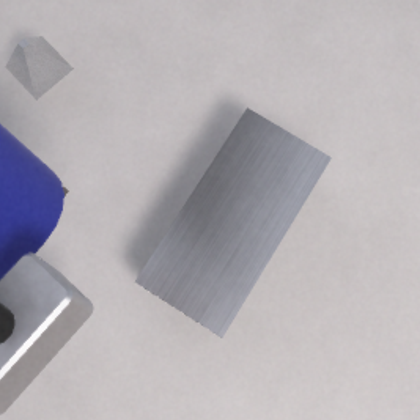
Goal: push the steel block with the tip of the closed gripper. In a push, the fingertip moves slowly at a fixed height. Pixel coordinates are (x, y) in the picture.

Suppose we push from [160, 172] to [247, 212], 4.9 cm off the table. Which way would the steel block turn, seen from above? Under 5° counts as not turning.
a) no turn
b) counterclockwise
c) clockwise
c

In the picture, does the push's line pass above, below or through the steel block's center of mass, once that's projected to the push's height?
Above it

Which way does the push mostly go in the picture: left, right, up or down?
right
